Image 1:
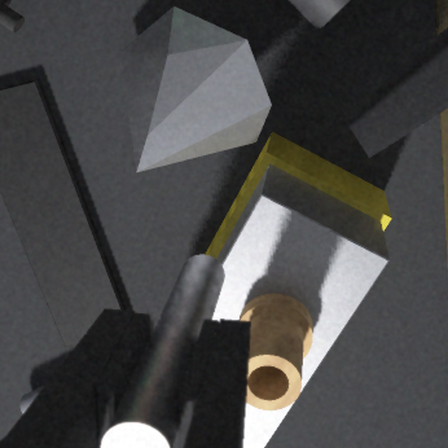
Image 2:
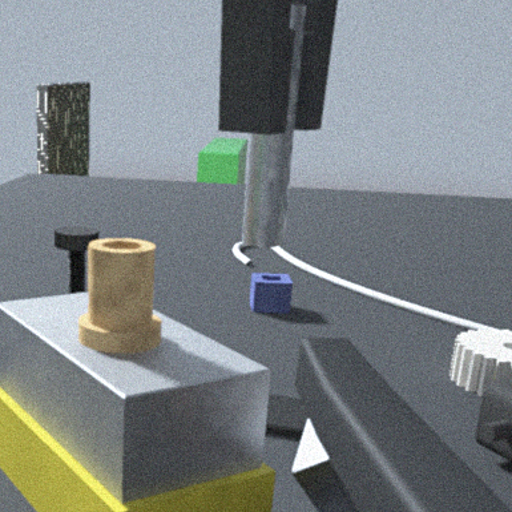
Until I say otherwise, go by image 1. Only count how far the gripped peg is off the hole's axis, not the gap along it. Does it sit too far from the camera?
No.
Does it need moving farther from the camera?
Yes.
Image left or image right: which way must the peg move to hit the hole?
Image right
